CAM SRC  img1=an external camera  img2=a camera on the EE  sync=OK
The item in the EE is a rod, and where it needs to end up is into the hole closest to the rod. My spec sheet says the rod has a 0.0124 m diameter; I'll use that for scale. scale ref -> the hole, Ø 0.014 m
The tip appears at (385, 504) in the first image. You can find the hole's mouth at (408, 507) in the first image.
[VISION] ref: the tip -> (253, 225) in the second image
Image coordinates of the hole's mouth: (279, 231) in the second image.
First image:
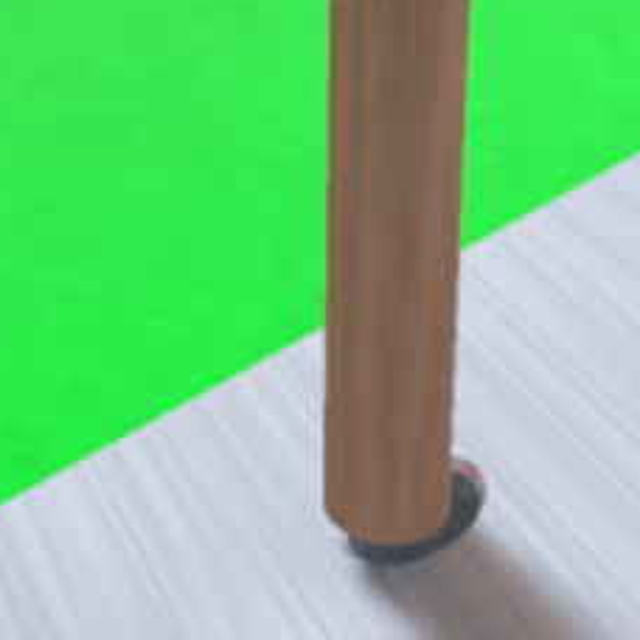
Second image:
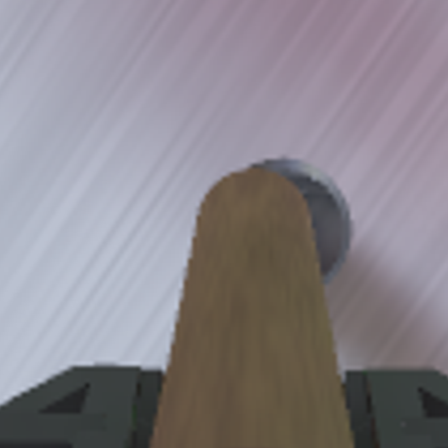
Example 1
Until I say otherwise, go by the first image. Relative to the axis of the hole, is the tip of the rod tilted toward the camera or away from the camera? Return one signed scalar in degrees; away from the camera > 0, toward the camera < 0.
4

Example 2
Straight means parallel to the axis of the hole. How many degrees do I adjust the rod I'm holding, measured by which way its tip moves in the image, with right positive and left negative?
21°

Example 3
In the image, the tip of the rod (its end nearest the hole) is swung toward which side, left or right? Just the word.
left

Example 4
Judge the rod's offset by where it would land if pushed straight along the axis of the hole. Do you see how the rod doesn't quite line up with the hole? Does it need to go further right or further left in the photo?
It needs to go further right.

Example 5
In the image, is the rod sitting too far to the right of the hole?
No
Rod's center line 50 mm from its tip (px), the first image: (398, 42)
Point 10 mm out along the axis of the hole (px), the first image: (373, 429)
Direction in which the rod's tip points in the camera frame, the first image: [0.04, 0.92, 0.39]
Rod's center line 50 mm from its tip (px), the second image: (252, 349)
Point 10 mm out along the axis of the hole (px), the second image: (258, 220)
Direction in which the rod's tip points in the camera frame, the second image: [0.06, -0.22, 0.97]
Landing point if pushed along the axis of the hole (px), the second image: (258, 227)
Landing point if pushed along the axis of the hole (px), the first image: (394, 522)

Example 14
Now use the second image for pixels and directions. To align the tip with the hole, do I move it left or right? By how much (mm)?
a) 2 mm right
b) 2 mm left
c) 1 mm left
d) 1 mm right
a

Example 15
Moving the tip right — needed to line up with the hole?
Yes
